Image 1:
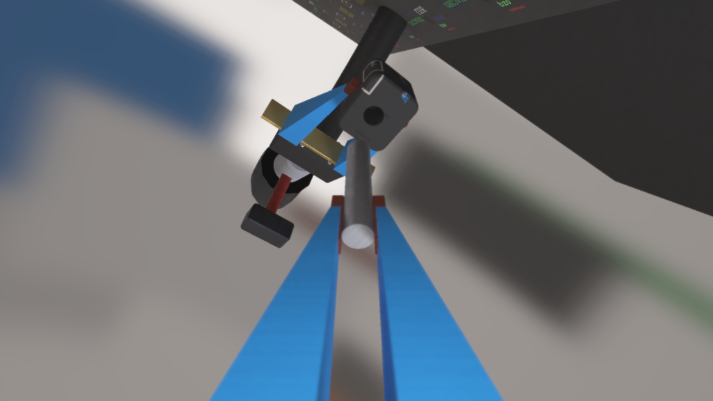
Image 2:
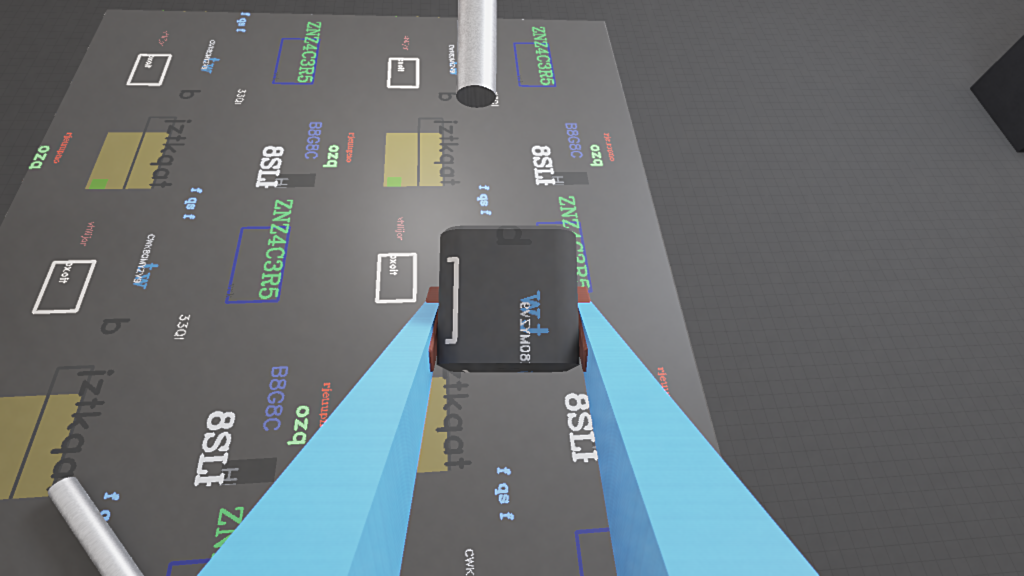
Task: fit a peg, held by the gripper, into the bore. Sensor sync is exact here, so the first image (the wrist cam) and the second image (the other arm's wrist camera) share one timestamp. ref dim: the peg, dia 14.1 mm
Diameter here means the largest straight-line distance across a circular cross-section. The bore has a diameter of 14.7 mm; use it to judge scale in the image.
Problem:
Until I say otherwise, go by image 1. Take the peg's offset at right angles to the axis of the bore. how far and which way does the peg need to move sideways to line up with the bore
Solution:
10.6 mm right
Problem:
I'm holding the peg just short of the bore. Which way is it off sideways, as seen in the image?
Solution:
Left.
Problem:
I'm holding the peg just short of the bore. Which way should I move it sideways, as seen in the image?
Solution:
Right.
